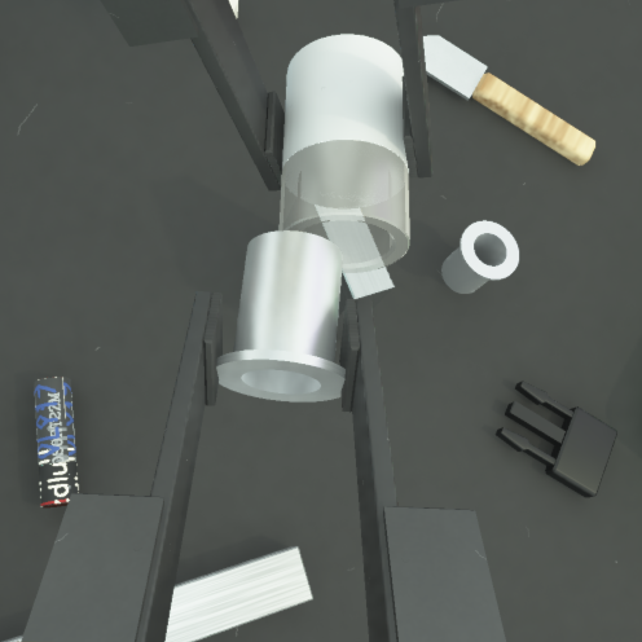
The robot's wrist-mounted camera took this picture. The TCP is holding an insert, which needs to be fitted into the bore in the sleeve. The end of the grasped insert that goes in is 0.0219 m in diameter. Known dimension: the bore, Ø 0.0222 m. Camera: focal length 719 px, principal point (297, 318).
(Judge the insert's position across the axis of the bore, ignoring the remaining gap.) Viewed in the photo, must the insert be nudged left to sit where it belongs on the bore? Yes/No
No
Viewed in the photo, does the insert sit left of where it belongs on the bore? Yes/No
Yes
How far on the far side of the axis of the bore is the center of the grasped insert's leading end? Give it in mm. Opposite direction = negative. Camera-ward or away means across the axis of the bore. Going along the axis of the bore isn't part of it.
-1
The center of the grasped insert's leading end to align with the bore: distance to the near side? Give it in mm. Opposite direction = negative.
-1
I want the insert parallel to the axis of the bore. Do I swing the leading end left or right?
Left
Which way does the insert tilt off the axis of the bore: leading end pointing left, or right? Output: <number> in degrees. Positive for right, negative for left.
+3.3
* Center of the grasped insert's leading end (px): (294, 254)
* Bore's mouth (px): (343, 246)
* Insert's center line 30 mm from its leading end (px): (281, 380)
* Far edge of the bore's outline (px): (341, 267)
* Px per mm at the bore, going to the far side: 2.0
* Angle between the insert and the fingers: 32.7°
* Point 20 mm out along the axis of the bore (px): (342, 327)
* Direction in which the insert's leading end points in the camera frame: [0.09, -0.92, 0.37]
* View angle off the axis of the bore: 62.8°
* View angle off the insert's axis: 63.1°
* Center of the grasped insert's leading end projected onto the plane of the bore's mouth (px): (295, 243)
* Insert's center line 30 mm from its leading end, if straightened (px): (289, 381)
